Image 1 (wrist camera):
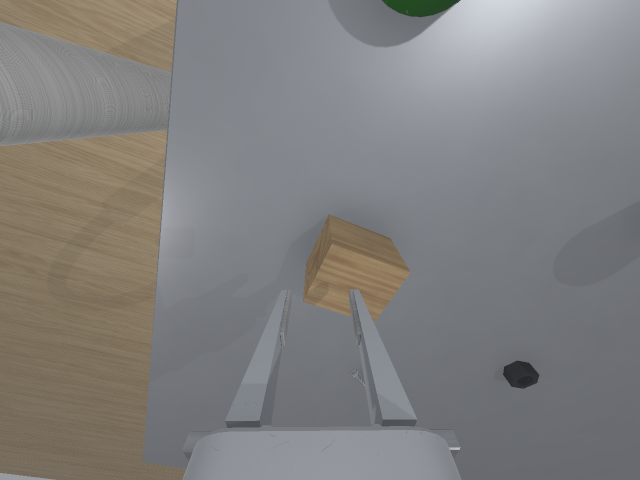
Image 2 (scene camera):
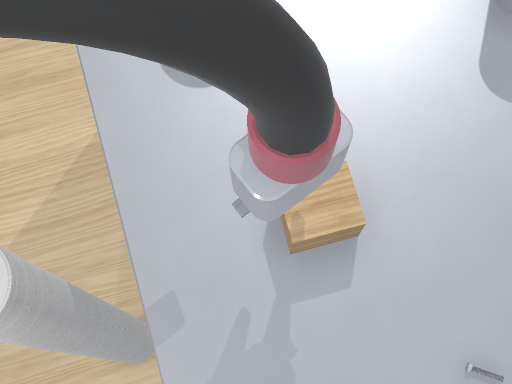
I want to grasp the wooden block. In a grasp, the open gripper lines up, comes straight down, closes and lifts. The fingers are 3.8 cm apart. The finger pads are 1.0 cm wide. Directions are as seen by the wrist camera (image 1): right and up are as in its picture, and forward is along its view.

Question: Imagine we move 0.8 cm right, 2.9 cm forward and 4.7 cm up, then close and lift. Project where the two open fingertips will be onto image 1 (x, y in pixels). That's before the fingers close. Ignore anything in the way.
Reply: (305, 226) and (354, 226)

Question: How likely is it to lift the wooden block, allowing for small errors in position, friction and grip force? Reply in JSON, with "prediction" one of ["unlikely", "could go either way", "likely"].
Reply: {"prediction": "unlikely"}

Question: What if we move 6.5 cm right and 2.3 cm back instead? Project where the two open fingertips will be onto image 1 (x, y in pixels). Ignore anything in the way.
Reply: (401, 304) and (469, 304)

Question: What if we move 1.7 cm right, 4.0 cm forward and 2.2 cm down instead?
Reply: (317, 310) and (363, 310)

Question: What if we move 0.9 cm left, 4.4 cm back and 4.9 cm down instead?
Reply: (260, 420) and (341, 420)

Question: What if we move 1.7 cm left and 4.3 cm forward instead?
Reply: (277, 283) and (323, 282)

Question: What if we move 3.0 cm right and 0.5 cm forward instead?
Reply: (336, 293) and (392, 293)

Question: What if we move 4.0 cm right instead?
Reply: (352, 295) and (409, 294)

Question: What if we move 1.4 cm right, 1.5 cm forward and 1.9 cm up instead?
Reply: (313, 263) and (366, 263)

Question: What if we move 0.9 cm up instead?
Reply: (291, 281) and (349, 280)
